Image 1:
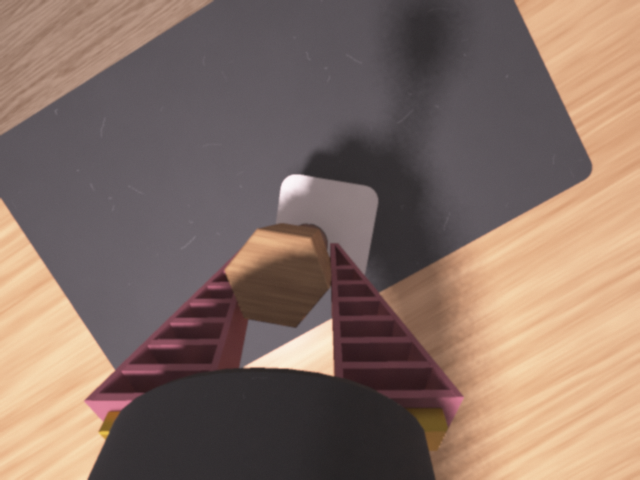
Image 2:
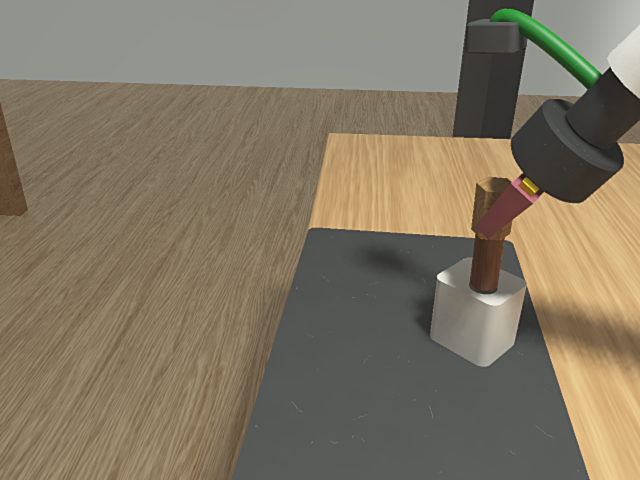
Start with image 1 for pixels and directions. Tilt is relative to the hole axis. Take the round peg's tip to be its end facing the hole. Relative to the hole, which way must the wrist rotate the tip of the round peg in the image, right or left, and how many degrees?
Left, 3 degrees
